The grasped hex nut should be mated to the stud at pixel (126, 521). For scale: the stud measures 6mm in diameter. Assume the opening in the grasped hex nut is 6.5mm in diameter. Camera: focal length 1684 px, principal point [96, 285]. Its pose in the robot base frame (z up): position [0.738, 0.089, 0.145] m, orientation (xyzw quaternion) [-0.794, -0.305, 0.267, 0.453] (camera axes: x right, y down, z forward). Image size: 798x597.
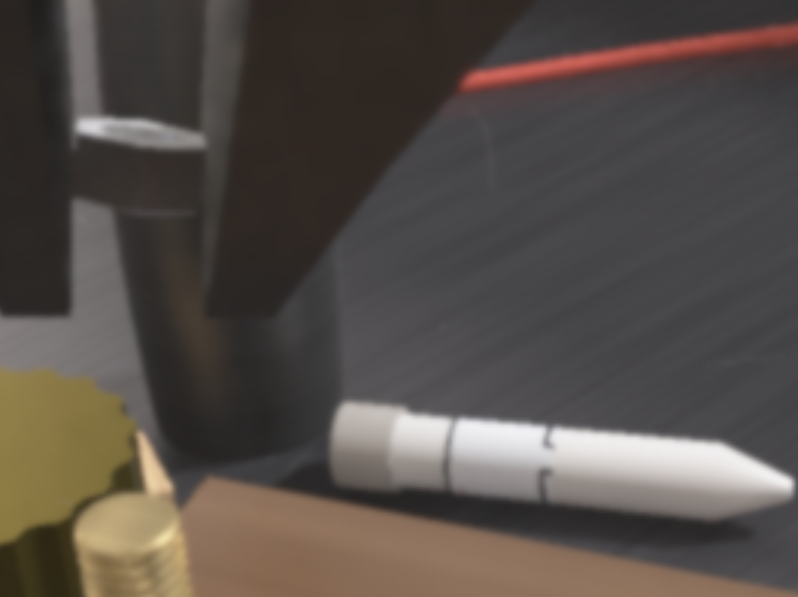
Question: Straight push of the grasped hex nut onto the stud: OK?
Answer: No. Tilt the grasped hex nut's tail end 16° left and 12° closer to the camera, pivoting on its leading end. Move the grasped hex nut 3.7 mm left and 38.6 mm closer to the camera. Then guide it straight on.
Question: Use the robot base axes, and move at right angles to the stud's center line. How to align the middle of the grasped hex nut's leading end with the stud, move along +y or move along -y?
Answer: -y
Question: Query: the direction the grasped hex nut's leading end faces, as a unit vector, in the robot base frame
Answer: [-0.03, -0.34, -0.94]
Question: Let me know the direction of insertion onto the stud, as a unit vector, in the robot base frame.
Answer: [0.00, 0.00, -1.00]
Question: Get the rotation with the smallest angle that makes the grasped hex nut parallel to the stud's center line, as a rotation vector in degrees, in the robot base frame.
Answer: [20, -2, 0]
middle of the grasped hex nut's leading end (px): [133, 199]
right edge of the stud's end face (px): [178, 513]
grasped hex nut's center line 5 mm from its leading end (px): [142, 134]
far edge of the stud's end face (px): [122, 492]
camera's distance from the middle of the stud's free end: 9.4 cm
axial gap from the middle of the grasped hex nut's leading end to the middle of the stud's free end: 1.9 mm
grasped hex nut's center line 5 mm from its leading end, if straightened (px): [123, 138]
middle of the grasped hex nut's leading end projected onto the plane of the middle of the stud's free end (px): [136, 222]
